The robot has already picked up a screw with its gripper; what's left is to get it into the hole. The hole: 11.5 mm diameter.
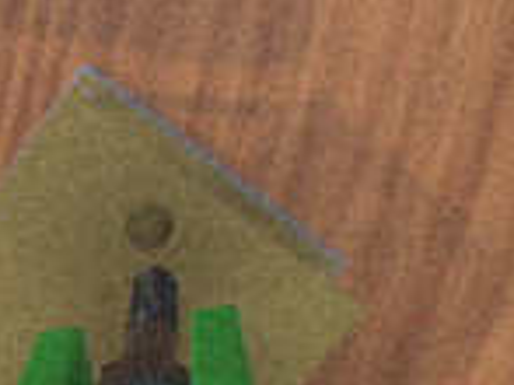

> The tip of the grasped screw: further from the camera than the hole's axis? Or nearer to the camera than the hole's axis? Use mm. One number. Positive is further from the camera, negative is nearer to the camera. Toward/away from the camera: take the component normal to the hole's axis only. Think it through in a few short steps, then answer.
Tip at [154, 286], hole at [152, 227]
Gap along the axis ≈ 31.9 mm
Pushed straight in, it lands at [157, 242]
Its miss has a component of 14.3 px further from the camera
Scale that way ≈ 3.85 px/mm
Offset = 14.3 / 3.85 = 3.7 mm
Answer: 3.7
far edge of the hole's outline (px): [150, 249]
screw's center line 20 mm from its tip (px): [152, 322]
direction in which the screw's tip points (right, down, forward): [-0.01, -0.30, 0.95]
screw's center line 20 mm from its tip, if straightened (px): [152, 322]
